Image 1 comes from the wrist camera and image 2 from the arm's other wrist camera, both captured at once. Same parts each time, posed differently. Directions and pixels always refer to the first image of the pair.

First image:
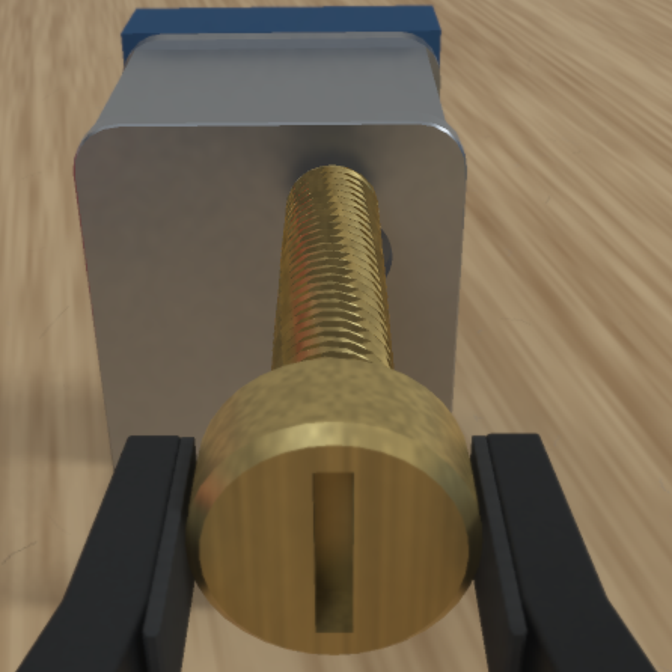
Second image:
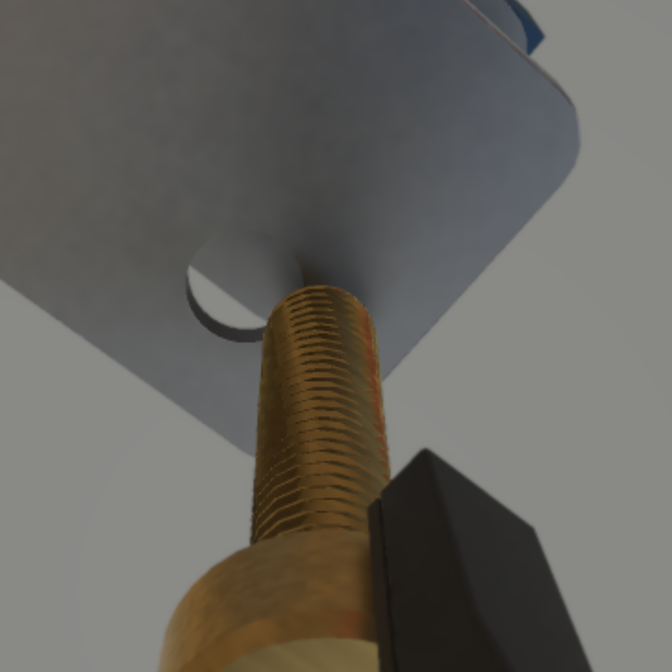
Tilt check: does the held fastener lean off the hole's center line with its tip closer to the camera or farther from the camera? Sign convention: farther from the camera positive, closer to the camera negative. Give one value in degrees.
0
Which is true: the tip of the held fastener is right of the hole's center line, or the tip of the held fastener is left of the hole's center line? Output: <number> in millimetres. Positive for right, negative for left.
-2

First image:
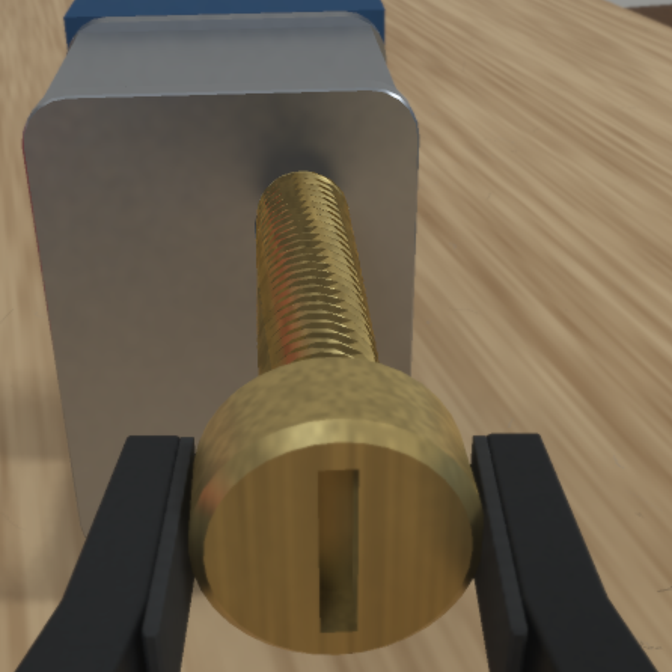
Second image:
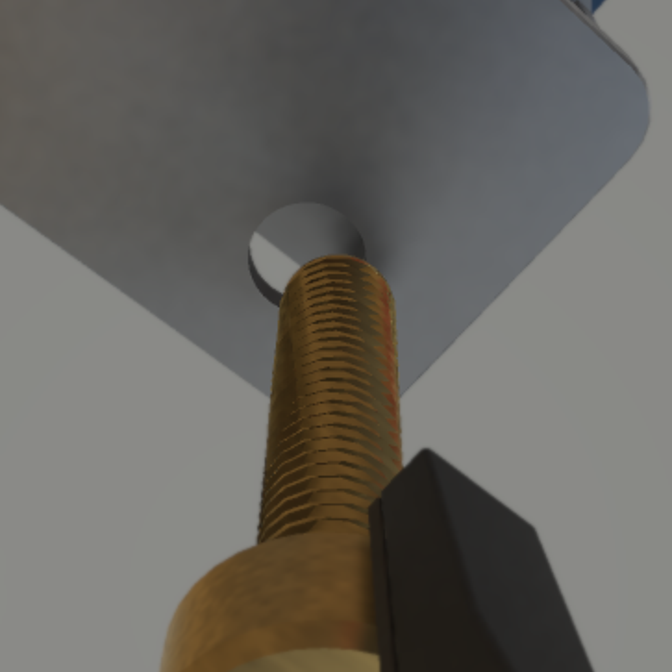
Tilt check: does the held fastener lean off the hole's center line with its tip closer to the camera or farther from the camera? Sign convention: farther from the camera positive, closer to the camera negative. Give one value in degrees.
0
